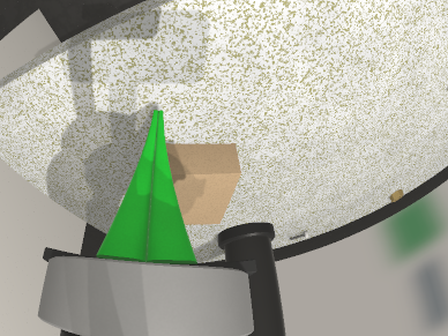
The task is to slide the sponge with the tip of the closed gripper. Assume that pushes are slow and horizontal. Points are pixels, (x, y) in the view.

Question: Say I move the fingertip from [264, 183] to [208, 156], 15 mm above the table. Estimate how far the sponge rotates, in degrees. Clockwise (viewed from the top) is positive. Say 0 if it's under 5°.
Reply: -22
